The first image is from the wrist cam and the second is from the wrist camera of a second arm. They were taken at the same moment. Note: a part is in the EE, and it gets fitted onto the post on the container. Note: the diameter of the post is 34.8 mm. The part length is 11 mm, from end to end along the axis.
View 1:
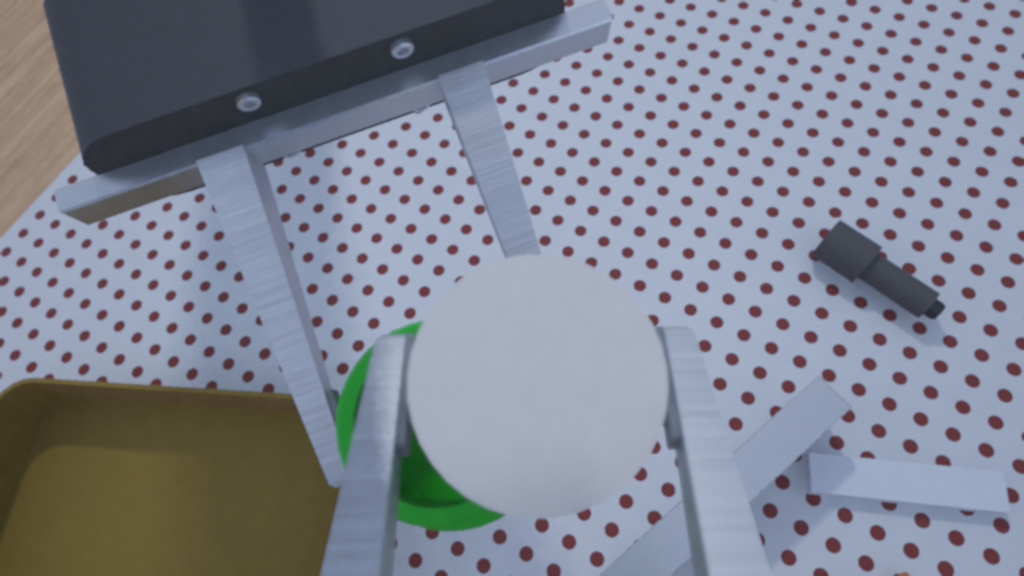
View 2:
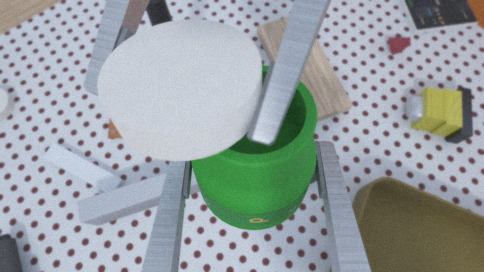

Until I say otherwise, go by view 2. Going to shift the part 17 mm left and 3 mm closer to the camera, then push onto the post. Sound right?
No. That move goes the wrong way. Swing the part's rear end 4° closer to the camera, pivoting on its leading end. Shift the part 17 mm right and 3 mm closer to the camera. Then guide it straight on.
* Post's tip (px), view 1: (437, 419)
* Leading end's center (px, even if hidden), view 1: (533, 383)
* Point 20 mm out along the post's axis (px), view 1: (418, 417)
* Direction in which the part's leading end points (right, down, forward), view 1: [-0.03, 0.17, 0.98]
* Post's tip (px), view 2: (254, 108)
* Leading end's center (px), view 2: (188, 99)
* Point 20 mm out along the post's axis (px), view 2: (254, 54)
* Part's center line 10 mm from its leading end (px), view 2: (181, 71)
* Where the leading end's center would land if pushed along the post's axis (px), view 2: (191, 108)
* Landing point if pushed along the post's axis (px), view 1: (533, 385)
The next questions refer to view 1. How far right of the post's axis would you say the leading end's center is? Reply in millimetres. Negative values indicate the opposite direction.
+16
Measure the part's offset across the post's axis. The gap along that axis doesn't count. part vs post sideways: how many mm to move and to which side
16 mm, left
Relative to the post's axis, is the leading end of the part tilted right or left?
Left
